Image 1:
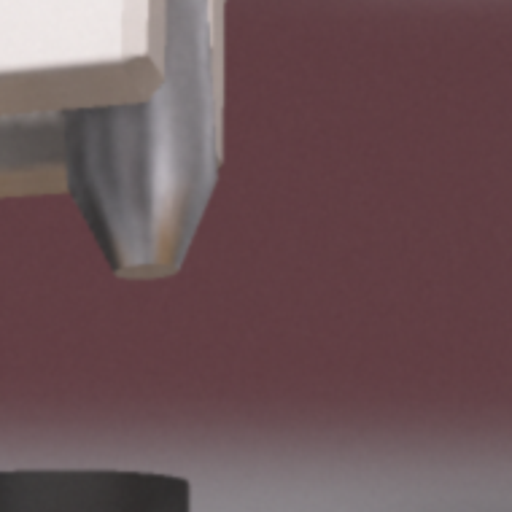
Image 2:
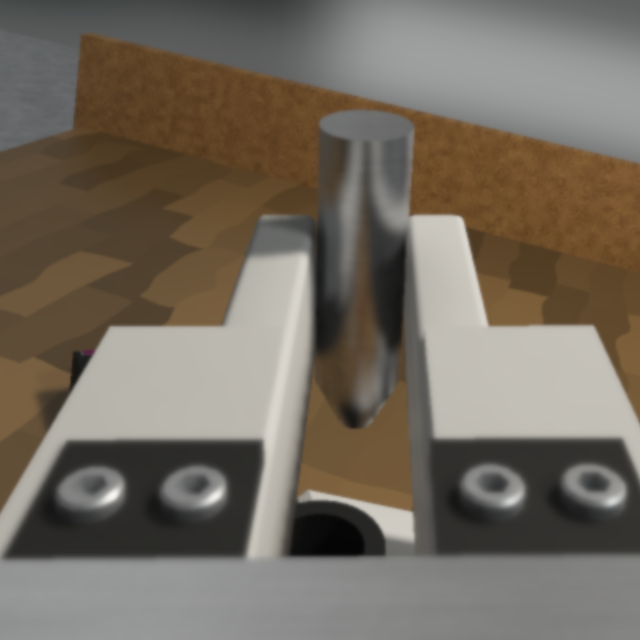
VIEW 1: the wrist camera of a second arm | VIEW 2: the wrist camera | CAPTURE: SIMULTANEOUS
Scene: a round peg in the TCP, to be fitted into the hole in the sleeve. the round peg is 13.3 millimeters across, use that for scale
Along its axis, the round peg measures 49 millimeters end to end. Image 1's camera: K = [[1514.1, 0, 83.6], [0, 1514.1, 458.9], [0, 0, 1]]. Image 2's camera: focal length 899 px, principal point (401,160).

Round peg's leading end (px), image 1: (146,271)
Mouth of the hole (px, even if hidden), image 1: (71,482)
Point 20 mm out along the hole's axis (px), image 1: (73,268)
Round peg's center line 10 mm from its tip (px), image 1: (141,160)
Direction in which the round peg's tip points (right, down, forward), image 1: [0.04, 0.99, -0.11]
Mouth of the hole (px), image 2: (317,546)
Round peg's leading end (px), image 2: (355,417)
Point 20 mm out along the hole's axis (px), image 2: (316,438)
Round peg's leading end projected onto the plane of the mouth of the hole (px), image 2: (354,508)
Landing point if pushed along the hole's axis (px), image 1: (146,473)
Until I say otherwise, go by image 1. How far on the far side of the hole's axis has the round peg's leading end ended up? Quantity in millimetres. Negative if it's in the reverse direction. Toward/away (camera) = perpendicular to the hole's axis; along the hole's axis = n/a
-7.8
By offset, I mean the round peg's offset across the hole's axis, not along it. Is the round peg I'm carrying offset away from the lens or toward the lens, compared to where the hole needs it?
It's offset toward the lens.
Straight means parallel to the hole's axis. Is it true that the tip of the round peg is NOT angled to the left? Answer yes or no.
yes
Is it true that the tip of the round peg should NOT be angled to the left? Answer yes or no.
no
